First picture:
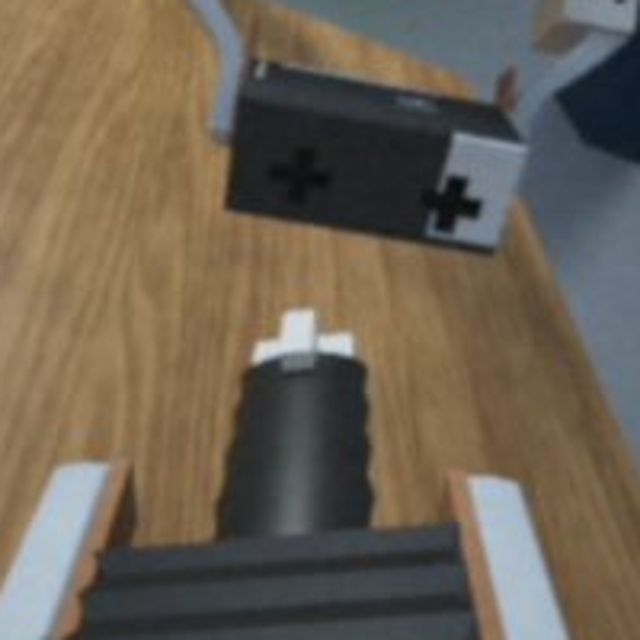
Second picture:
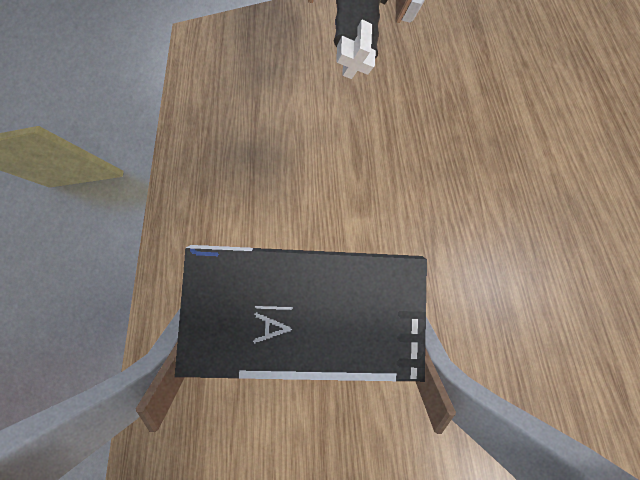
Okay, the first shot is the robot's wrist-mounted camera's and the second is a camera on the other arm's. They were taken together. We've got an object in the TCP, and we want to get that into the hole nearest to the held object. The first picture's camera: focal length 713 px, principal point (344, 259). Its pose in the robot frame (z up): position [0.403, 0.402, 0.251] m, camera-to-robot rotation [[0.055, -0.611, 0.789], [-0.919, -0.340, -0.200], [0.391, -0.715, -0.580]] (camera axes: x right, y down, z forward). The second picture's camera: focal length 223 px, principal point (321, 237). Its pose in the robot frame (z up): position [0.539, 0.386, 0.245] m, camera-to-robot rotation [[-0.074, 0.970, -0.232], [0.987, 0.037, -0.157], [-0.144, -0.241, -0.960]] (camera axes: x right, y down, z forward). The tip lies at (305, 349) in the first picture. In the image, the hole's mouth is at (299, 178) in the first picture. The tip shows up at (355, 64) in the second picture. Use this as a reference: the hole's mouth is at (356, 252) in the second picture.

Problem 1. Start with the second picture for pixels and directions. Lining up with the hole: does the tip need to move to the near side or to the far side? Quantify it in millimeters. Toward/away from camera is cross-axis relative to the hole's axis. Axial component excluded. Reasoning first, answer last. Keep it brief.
The second picture: tip at (355, 64), hole at (356, 252)
The first picture: tip at (305, 349), hole at (299, 178)
Let g be the gap along the axis, d the offset away from the second picture's camera, and s the offset to the right in the second picture
s ≈ -2.7 mm
In the second picture it looks 60.4 mm out along the axis: 1.0 g = 60.4
In the first picture it looks 21.6 mm out along the axis: 0.38 g + 0.9 d - 0.24 s = 21.6
Solving: g = 60.4 mm, d = -2.2 mm
Final answer: far side, 2.2 mm
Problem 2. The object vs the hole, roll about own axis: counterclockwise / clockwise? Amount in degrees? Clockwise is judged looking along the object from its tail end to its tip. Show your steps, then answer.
Across its tip, its midline runs from (339, 58) to (370, 71)
Matched to the hole, that would run from (337, 63) to (373, 66)
So it's rolled about 18° counterclockwise
Final answer: counterclockwise, 18 degrees
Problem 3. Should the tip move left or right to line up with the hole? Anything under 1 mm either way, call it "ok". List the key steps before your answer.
Tip at (355, 64), hole at (356, 252)
Gap along the axis ≈ 60.4 mm
Pushed straight in, it lands at (348, 252)
Its miss has a component of 8.7 px left
Scale that way ≈ 3.26 px/mm
Offset = 8.7 / 3.26 = 2.7 mm
Final answer: right
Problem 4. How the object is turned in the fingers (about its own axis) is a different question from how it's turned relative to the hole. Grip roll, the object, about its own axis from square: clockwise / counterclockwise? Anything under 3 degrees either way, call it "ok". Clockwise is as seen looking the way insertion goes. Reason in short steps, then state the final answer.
Across its tip, its midline runs from (339, 58) to (370, 71)
Square in the fingers, that would run from (338, 61) to (372, 68)
So it's rolled about 11° counterclockwise
Final answer: counterclockwise
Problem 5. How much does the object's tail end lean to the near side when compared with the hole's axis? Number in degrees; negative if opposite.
0
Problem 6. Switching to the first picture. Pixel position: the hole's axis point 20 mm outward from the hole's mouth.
(295, 220)
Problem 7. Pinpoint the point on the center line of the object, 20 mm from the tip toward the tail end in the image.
(297, 462)
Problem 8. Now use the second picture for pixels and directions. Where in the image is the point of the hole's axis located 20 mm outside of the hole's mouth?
(359, 190)
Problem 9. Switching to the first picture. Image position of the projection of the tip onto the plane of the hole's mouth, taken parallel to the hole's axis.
(315, 174)
